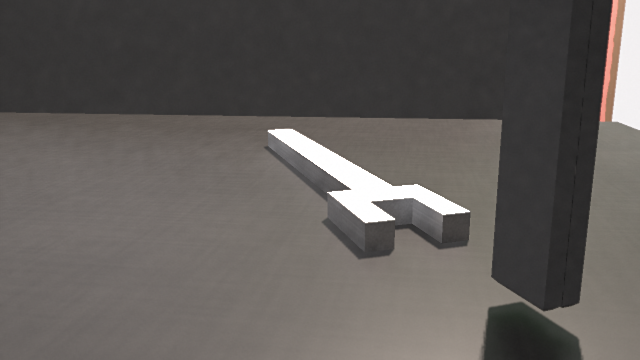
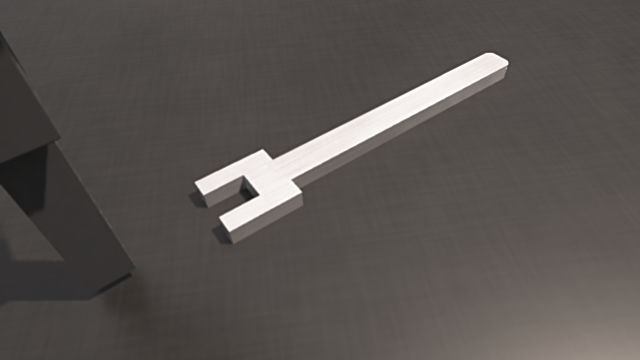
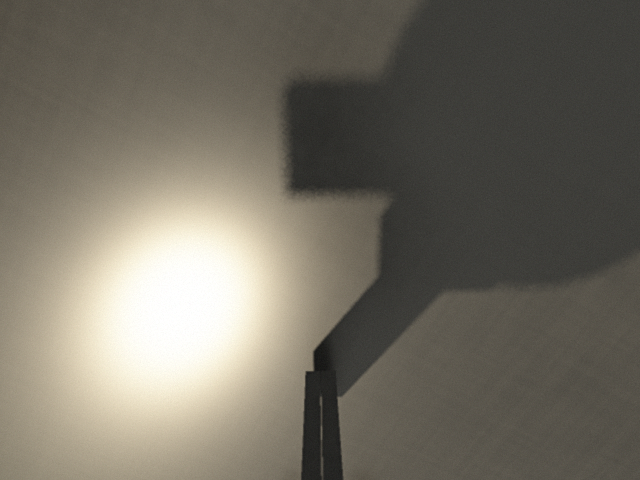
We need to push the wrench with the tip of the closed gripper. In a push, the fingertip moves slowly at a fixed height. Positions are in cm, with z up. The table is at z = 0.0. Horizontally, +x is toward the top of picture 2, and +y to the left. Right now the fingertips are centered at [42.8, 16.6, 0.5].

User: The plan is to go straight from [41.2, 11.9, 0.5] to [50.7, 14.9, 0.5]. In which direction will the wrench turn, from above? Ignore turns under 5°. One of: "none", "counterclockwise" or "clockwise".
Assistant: clockwise
